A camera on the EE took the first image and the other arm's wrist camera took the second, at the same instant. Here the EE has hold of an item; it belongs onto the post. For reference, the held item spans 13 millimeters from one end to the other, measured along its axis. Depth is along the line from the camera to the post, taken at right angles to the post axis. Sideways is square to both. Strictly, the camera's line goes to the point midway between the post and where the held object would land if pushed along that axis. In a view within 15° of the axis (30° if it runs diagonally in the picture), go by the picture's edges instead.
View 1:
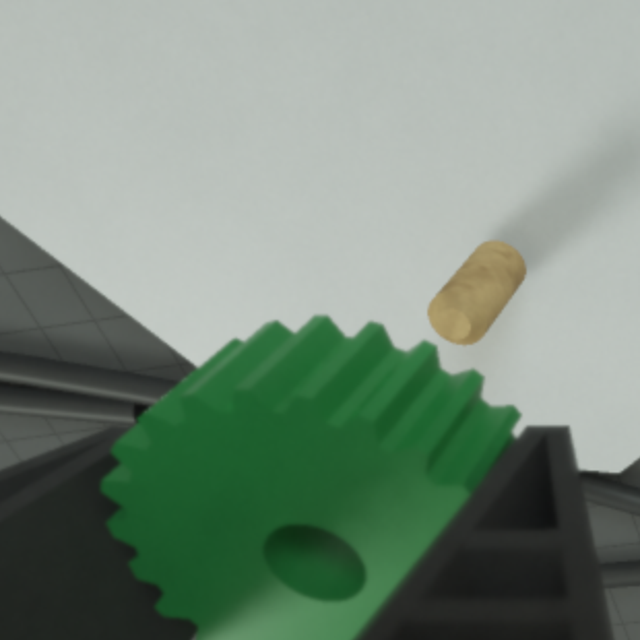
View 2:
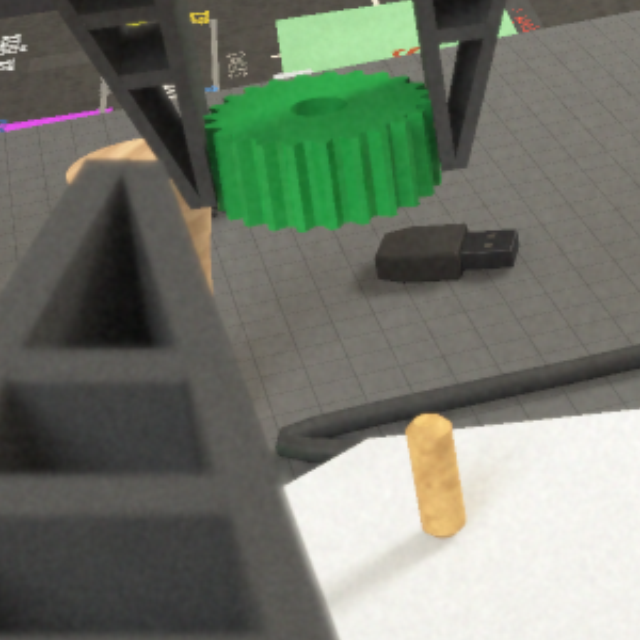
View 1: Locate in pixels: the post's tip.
[453, 324]
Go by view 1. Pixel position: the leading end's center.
[379, 479]
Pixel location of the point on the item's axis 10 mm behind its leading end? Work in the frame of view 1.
[330, 543]
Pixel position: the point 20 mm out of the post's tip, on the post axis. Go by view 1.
[394, 398]
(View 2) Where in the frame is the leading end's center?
[330, 188]
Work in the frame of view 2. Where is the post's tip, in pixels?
[427, 419]
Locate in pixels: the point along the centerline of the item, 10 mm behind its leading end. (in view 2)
[321, 124]
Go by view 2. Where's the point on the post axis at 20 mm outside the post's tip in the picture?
[408, 309]
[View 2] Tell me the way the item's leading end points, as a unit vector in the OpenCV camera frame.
[0.06, 0.89, 0.44]
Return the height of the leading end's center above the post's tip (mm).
43.5 mm
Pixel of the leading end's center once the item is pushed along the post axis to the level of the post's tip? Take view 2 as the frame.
[375, 441]
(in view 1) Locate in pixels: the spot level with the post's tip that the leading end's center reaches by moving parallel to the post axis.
[513, 293]
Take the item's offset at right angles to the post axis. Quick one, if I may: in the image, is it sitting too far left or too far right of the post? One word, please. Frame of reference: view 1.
right
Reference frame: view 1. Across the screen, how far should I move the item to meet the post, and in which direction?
3.5 mm to the left
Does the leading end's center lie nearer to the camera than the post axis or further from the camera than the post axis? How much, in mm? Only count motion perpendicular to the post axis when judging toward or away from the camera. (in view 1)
Nearer, 8.9 mm
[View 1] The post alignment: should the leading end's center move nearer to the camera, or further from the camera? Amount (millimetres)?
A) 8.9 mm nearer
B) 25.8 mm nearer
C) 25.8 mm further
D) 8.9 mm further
D
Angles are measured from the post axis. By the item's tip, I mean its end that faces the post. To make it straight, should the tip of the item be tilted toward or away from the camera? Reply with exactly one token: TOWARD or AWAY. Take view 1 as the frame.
AWAY
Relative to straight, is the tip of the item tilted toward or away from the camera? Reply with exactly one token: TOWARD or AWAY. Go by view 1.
TOWARD
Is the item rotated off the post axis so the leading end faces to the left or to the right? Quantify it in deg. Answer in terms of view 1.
Right, 1°
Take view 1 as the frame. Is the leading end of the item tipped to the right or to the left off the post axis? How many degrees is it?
Right, 1°
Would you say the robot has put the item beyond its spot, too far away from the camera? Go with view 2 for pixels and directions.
No
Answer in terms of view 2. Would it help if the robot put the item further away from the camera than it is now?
Yes
